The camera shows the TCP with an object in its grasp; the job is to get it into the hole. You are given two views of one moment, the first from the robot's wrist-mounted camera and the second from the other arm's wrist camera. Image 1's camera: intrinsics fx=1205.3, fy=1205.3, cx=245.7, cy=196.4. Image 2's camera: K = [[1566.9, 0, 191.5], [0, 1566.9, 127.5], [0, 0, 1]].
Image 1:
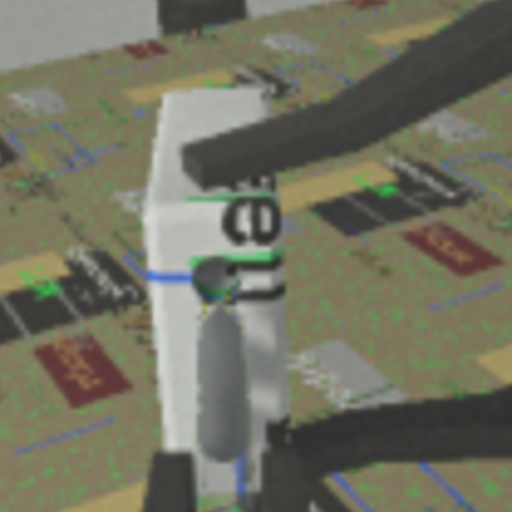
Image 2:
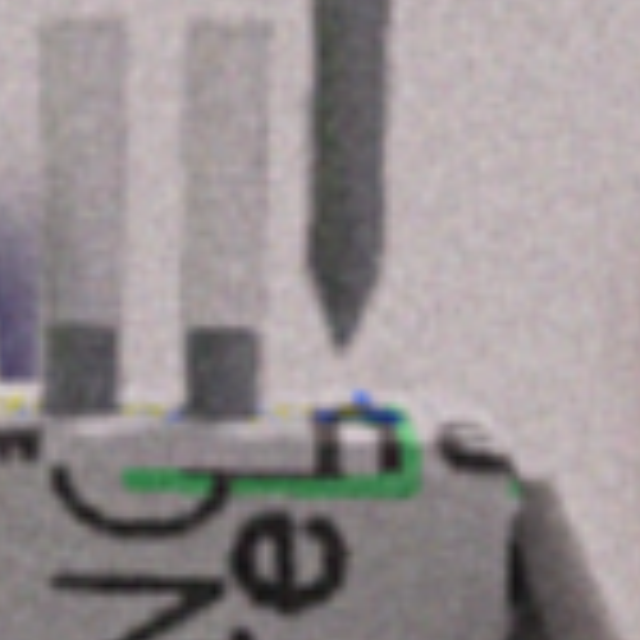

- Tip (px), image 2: (342, 352)
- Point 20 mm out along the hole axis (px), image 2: (366, 206)
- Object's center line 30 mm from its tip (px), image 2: (350, 34)
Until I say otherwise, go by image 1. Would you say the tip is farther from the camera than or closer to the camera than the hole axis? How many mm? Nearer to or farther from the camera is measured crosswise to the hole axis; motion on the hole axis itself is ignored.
Farther, 1.9 mm
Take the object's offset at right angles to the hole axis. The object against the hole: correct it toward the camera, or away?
toward the camera
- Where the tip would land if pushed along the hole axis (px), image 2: (341, 415)
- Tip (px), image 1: (219, 306)
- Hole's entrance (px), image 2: (361, 415)
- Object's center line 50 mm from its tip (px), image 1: (224, 496)
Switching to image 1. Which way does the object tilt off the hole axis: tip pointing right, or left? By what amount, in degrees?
Left, 1°
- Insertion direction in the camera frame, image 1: [-0.01, -0.40, 0.92]
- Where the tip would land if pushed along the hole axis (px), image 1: (220, 289)
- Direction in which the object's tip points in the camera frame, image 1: [-0.03, -0.40, 0.92]
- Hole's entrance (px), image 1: (216, 279)
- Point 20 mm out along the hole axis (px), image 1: (215, 339)
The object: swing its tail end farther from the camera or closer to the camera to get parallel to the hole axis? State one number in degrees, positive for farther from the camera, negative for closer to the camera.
0
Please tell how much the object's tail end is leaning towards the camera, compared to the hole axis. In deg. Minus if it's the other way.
0
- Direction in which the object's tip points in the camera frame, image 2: [-0.02, 1.00, 0.09]
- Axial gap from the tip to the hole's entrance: 6.1 mm
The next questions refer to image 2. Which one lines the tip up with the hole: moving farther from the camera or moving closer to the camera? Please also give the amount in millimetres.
Farther, 0.6 mm
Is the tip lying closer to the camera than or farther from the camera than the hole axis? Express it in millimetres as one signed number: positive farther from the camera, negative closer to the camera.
-0.6
